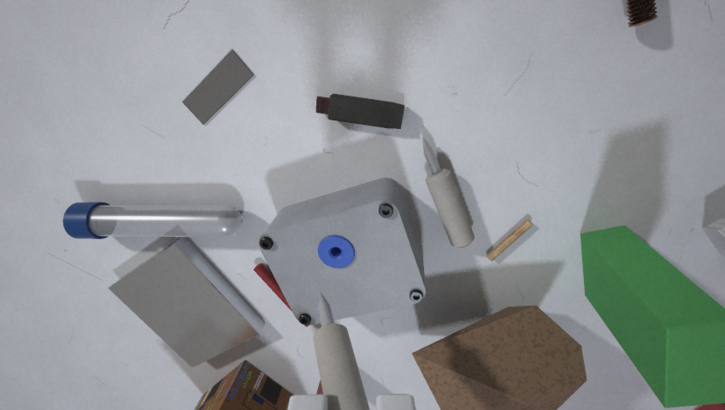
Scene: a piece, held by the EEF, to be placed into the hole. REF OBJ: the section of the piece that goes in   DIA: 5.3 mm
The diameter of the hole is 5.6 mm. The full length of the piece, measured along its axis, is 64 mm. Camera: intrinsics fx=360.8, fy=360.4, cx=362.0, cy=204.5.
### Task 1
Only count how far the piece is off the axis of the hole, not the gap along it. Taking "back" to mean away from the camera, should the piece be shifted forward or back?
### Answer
forward
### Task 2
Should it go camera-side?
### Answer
Yes.
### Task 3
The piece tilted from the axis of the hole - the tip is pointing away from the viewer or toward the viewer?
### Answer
toward
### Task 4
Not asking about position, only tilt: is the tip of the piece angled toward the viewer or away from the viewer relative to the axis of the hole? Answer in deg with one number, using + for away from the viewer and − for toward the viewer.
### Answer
-4.8
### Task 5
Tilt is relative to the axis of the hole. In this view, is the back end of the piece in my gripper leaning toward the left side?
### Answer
No
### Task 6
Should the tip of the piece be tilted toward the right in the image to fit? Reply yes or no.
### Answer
yes
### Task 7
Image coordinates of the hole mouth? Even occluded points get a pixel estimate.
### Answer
(335, 253)
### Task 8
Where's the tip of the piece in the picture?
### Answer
(320, 293)
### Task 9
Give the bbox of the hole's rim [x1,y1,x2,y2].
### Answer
[330, 248, 341, 257]
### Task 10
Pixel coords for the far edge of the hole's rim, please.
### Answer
(334, 257)
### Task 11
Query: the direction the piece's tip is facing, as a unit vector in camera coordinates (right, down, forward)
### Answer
[-0.27, -0.57, 0.78]
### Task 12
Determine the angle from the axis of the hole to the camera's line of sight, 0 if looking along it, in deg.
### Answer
33.3
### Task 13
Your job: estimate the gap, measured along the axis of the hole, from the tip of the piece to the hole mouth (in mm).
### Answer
29.6
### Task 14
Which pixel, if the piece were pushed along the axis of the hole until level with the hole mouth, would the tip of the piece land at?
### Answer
(333, 256)
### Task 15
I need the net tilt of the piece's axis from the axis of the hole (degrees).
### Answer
25.0
